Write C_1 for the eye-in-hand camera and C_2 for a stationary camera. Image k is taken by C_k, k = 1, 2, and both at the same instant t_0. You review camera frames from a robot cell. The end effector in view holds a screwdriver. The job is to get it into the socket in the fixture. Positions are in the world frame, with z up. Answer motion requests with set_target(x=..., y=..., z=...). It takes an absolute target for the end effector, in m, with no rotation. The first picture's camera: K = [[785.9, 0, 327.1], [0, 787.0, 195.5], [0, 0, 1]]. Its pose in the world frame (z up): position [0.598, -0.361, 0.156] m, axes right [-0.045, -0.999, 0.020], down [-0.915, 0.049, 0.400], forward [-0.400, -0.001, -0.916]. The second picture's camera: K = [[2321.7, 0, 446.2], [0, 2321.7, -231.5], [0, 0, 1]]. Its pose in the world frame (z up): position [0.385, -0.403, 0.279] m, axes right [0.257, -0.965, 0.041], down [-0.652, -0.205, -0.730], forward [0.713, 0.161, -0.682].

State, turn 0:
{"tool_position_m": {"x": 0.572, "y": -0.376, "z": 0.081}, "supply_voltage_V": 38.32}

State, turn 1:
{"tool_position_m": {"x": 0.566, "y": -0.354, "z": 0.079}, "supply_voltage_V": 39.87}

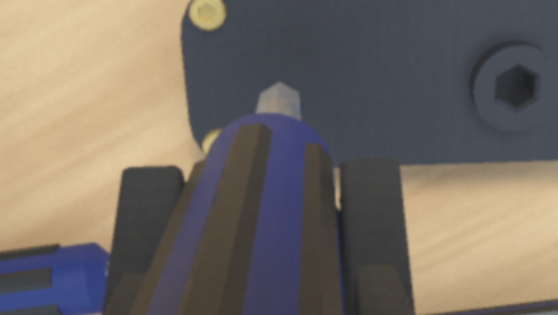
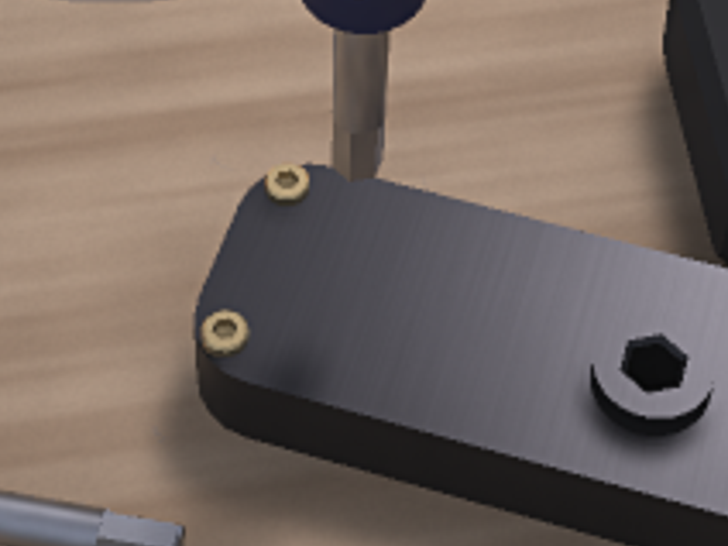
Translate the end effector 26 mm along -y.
set_target(x=0.566, y=-0.380, z=0.079)

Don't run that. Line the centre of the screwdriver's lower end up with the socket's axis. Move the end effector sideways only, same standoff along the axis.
set_target(x=0.561, y=-0.396, z=0.079)
